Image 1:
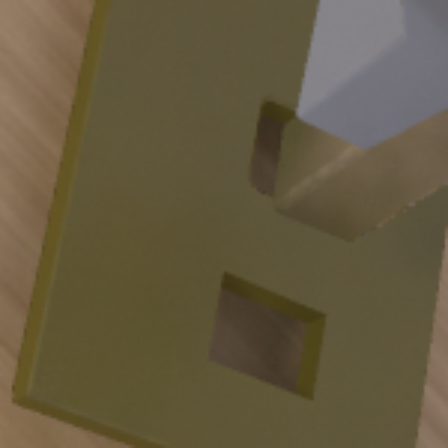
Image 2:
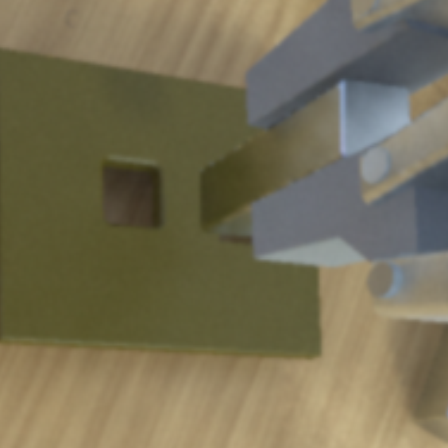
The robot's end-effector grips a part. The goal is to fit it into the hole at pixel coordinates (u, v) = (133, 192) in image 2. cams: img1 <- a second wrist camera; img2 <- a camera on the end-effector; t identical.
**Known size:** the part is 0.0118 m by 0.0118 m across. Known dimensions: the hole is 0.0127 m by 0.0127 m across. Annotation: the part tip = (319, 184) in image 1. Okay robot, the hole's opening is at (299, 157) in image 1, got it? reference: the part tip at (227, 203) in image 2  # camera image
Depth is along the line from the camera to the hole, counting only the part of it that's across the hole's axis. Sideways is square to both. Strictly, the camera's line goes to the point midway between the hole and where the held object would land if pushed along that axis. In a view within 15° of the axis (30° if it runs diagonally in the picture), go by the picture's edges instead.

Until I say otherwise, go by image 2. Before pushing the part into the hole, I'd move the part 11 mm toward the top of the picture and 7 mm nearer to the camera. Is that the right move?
Not yet. Tilt the part's tail end 3° further from the camera, pivoting on its tip. Then make that move, and slide it straight in.
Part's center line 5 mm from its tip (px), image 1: (344, 166)
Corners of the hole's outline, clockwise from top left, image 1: (266, 94), (345, 133), (331, 220), (250, 183)
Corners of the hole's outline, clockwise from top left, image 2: (103, 157), (161, 164), (163, 227), (104, 221)
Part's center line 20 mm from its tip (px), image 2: (290, 169)
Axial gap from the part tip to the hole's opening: 14 mm
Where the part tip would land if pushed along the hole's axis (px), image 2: (188, 226)
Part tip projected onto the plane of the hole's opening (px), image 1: (248, 225)
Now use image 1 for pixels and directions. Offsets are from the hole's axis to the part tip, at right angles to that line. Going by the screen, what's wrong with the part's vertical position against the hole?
It's low
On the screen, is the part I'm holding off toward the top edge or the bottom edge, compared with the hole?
bottom
